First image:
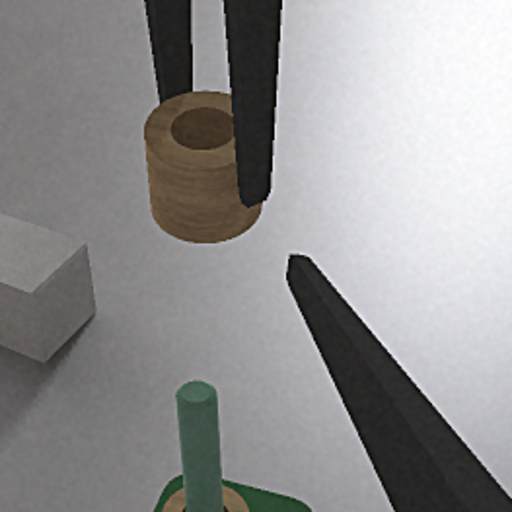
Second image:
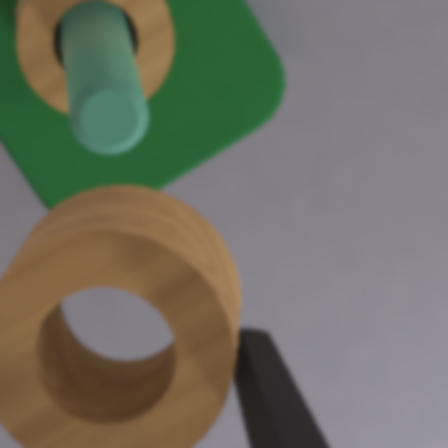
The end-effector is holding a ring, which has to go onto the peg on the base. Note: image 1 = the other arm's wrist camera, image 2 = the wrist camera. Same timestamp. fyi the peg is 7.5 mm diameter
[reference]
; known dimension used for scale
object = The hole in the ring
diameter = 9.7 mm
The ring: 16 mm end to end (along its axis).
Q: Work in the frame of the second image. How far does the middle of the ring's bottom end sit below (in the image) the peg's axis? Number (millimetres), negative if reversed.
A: 4.1
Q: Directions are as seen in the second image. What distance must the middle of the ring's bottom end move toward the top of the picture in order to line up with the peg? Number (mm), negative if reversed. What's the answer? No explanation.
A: 4.1
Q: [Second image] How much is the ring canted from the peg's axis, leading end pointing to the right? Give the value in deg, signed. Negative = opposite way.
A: 8
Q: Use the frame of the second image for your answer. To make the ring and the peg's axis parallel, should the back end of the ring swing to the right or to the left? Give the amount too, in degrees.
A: 8 degrees right
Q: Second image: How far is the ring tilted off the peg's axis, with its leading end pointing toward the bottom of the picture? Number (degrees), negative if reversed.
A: 5
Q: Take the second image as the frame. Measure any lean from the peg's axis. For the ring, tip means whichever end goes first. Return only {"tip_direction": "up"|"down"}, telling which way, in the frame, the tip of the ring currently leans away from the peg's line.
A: {"tip_direction": "down"}
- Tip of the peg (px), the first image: [196, 391]
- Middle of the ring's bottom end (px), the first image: [206, 204]
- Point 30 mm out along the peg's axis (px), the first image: [186, 258]
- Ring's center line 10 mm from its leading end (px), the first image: [204, 156]
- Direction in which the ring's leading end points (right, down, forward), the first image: [0.07, 0.69, 0.72]
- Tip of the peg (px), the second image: [109, 118]
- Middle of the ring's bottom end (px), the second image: [125, 298]
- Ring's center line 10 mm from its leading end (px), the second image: [112, 334]
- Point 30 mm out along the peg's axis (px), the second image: [126, 211]
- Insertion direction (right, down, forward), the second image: [-0.07, -0.35, 0.94]
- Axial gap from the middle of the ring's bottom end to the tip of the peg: 38.8 mm
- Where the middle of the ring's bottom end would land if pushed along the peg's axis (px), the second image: [104, 161]
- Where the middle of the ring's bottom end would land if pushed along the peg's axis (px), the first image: [216, 382]
